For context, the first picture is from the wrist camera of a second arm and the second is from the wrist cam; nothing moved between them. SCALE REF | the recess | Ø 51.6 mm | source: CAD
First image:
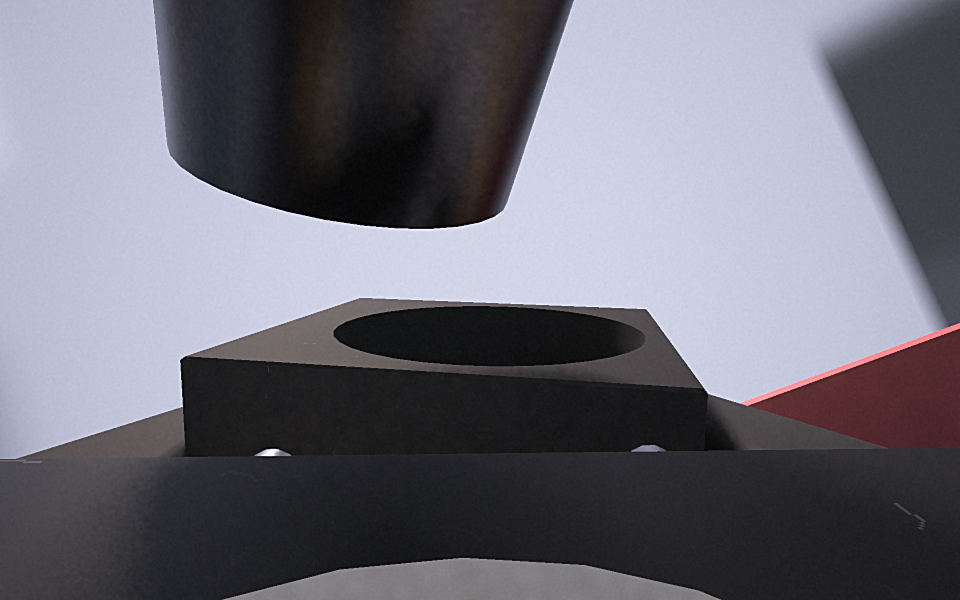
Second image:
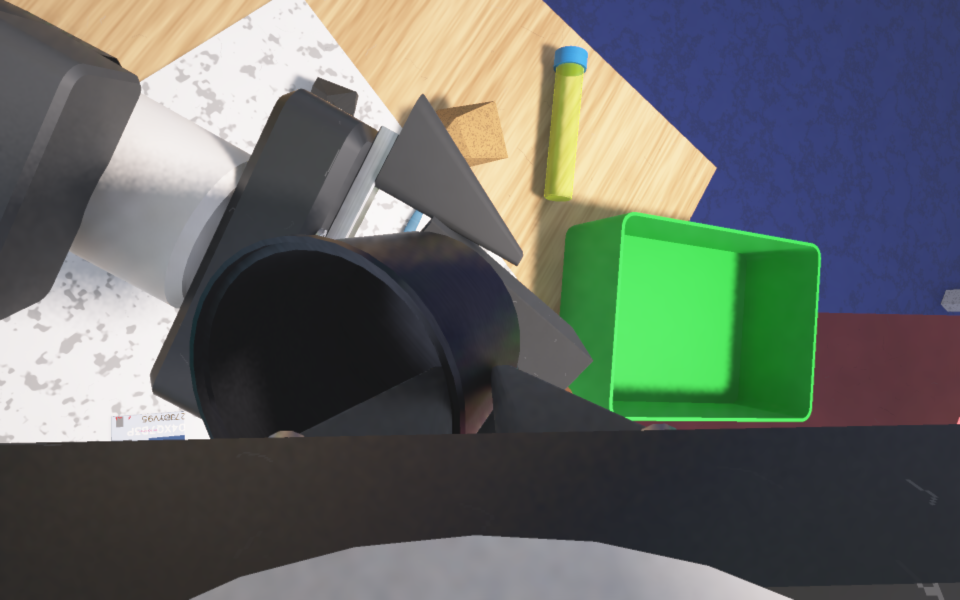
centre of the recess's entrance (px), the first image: [489, 328]
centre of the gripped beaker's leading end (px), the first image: [351, 163]
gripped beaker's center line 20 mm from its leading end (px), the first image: [369, 11]
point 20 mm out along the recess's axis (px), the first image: [491, 209]
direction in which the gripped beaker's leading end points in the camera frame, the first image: [-0.22, 0.86, 0.45]
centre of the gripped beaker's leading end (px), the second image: [425, 330]
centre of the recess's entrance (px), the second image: [430, 383]
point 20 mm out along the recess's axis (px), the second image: [424, 412]
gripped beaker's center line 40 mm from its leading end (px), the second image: [317, 394]
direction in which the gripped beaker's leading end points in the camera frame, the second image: [0.37, -0.22, 0.90]
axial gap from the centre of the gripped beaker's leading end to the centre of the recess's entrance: 26 mm
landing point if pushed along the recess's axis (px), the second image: [432, 304]
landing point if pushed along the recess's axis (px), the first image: [353, 340]

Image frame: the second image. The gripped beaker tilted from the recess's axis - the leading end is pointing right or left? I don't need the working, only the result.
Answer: right

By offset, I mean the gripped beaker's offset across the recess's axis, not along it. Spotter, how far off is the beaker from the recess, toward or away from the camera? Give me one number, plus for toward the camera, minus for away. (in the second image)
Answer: +23 mm

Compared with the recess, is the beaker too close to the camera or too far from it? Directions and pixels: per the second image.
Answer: Too close

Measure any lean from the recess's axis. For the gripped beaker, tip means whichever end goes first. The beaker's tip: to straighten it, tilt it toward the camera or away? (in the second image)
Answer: Away, by 6°.

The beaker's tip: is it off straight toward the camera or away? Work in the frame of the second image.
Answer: Toward, by 6°.

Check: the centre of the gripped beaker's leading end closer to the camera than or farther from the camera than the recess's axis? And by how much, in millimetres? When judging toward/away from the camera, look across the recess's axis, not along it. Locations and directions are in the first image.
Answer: closer, 9 mm

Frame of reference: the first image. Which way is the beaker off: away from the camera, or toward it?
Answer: toward
